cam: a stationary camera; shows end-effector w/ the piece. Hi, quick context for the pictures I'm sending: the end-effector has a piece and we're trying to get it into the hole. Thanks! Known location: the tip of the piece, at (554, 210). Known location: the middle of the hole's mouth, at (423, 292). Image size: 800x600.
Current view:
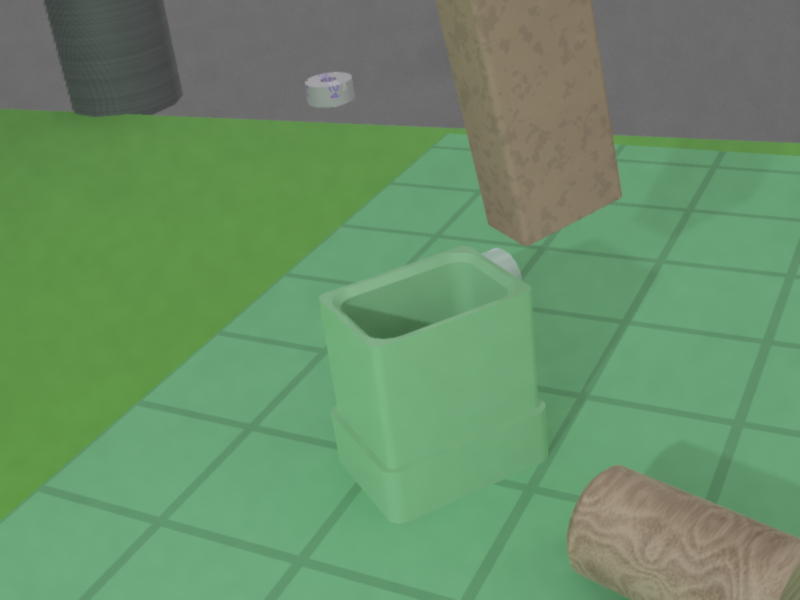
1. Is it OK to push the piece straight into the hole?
No. Tilt the piece's top 7.6° right and 3.8° away from the camera, pivoting on its tip. Shift the piece 0.0377 m left and 0.0227 m towards the camera. Then guide it straight in.
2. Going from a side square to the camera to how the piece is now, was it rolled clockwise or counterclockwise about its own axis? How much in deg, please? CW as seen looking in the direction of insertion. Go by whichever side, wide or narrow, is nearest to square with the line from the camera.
30.4° counterclockwise
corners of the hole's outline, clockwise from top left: (332, 297), (462, 252), (516, 288), (379, 339)
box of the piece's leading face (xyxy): [485, 176, 625, 248]
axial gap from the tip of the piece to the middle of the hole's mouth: 0.0106 m
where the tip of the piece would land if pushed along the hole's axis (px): (556, 244)
